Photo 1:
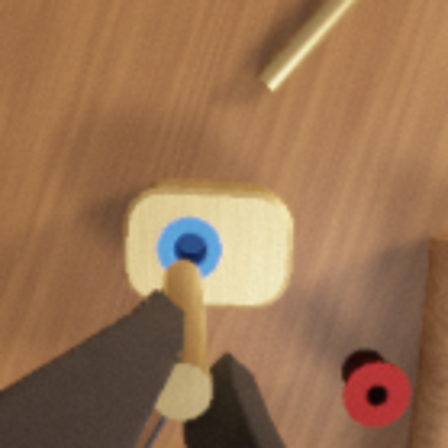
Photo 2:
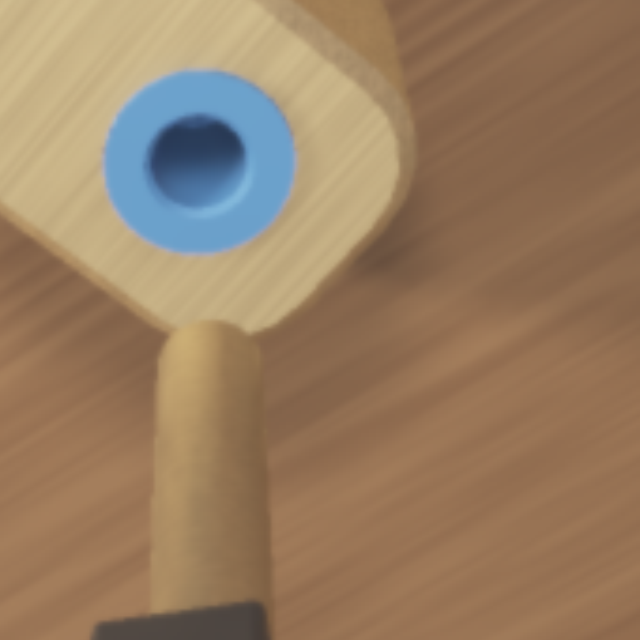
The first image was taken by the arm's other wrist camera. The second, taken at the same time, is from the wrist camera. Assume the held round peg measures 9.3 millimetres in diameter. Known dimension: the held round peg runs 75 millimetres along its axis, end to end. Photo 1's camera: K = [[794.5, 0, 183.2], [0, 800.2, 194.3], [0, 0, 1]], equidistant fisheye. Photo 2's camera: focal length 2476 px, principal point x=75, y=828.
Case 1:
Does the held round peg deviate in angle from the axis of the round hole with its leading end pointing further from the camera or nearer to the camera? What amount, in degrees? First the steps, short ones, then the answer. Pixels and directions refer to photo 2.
If it were straight, the held round peg would be seen about 29° from end-on
It's seen about 26° from end-on
Its tail end leans 29 - 26 = 3° nearer to the camera, so its leading end points further from the camera
Answer: Further, 3°
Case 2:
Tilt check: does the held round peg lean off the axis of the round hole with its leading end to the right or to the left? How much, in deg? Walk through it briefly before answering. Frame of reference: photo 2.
Leading end at x=210, y=368
30 mm back along its center line: x=211, y=539
If it were straight, that would be at x=220, y=555
The difference has a component of 8.3 px to the left
At about 12.81 px/mm, that's 8.3 / 12.81 = 0.6 mm
Its tail end leans asin(0.6 / 30) = 1° that way, so its leading end points to the right
Answer: Right, 1°
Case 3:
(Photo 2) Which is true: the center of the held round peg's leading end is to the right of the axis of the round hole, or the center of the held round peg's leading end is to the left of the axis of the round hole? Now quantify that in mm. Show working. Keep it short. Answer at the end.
Leading end at x=210, y=368, round hole at x=199, y=166
Gap along the axis ≈ 41.4 mm
Pushed straight in, it lands at x=199, y=167
Its miss has a component of 0.2 px to the right
Scale that way ≈ 9.95 px/mm
Offset = 0.2 / 9.95 = 0.0 mm
Answer: 0.0 mm
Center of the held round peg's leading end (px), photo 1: x=182, y=278
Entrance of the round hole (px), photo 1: x=189, y=249
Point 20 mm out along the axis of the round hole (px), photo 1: x=186, y=262
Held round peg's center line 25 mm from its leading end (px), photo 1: x=181, y=305
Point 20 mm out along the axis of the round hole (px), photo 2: x=204, y=256
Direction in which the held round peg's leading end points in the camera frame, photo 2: [0.04, -0.60, 0.80]
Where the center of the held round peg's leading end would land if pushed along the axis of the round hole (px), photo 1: x=189, y=249
